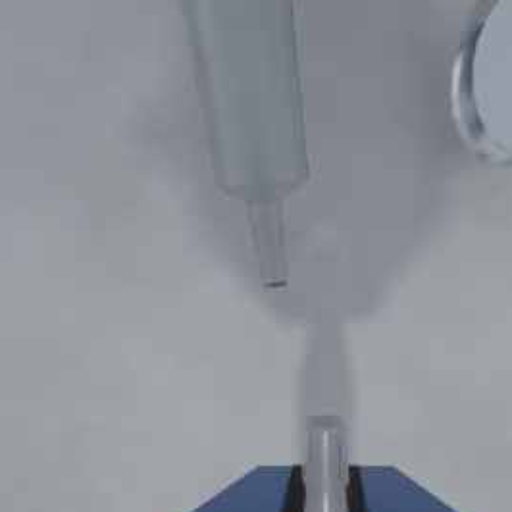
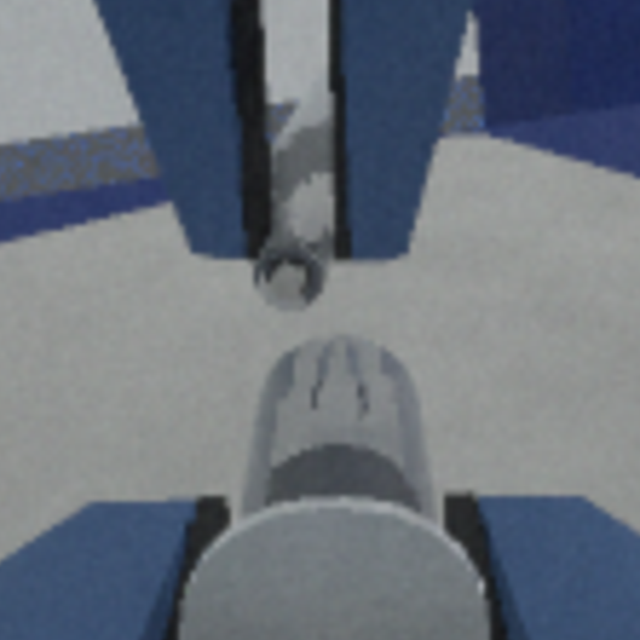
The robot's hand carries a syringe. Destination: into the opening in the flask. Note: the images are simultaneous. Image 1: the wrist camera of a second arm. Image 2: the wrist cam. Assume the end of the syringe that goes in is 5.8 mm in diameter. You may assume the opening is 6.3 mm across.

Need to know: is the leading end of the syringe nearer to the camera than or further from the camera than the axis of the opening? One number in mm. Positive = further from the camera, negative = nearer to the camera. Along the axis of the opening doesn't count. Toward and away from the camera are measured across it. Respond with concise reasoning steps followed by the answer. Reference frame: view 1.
View 1: tip at (275, 284), opening at (325, 421)
View 2: tip at (339, 359), opening at (288, 278)
Let g be the gap along the axis, d the offset away from view 1's camera, and s the offset to the right in view 1
s ≈ -9.1 mm
In view 1 it looks 25.5 mm out along the axis: 0.91 g + 0.42 d + 0.02 s = 25.5
In view 2 it looks 6.2 mm out along the axis: 0.33 g + 0.85 d + 0.42 s = 6.2
Solving: g = 27.8 mm, d = 1.0 mm
Answer: 1.0

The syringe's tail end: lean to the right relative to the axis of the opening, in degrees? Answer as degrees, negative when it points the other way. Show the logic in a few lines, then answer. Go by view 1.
Tip at (275, 284)
30 mm back along its center line: (248, 88)
If it were straight, that would be at (266, 89)
The difference has a component of 17.5 px to the left
At about 6.4 px/mm, that's 17.5 / 6.4 = 2.7 mm
Its tail end leans asin(2.7 / 30) = 5° that way, so its tip points to the right
Answer: -5
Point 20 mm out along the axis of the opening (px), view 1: (325, 327)
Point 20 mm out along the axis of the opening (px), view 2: (267, 330)
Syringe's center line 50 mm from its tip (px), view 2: (337, 565)
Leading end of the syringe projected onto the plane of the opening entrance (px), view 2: (358, 282)
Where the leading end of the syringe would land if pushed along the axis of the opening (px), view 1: (282, 420)
